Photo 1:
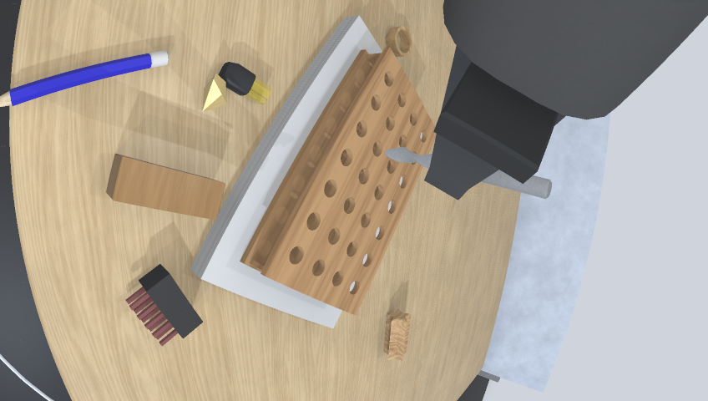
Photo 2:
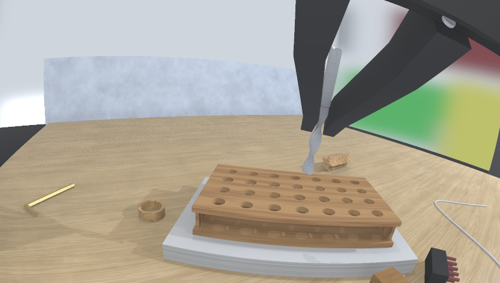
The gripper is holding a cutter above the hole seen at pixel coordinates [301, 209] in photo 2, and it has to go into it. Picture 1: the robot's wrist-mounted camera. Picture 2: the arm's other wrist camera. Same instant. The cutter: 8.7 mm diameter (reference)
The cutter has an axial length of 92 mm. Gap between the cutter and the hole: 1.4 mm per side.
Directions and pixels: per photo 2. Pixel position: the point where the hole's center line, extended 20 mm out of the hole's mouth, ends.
x=305, y=188
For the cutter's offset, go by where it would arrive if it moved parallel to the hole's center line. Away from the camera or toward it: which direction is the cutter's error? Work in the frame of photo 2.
Toward the camera.
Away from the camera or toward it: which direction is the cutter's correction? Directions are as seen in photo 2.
Away from the camera.
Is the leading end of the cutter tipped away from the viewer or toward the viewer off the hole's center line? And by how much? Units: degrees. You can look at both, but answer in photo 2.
1 degree away
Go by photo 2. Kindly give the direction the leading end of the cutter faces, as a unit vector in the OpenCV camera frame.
[-0.18, 0.94, 0.30]
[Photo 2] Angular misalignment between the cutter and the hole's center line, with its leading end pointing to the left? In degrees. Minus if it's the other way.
6
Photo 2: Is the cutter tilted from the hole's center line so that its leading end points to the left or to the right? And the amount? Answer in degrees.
6 degrees left
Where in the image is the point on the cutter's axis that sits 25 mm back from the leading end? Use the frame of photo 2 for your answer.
x=315, y=141
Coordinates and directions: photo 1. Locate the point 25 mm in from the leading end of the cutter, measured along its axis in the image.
x=425, y=159
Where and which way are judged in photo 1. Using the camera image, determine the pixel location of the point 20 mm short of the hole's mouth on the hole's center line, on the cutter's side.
x=371, y=160
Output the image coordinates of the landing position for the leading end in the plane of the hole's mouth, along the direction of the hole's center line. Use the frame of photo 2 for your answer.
x=299, y=214
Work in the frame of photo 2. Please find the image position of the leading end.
x=306, y=172
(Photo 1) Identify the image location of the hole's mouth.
x=346, y=157
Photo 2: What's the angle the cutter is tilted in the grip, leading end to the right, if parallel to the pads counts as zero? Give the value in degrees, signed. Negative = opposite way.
0
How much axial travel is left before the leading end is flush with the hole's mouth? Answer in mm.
37 mm
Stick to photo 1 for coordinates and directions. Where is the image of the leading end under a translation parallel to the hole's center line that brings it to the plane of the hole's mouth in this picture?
x=342, y=146
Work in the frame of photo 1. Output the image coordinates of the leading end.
x=389, y=152
